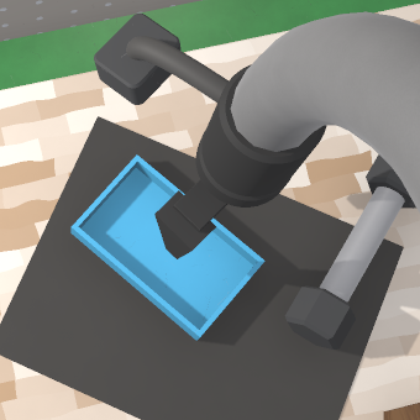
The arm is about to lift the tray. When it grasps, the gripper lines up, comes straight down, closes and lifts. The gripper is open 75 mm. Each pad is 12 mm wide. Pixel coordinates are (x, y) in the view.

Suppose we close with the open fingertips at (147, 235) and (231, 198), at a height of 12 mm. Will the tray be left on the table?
No
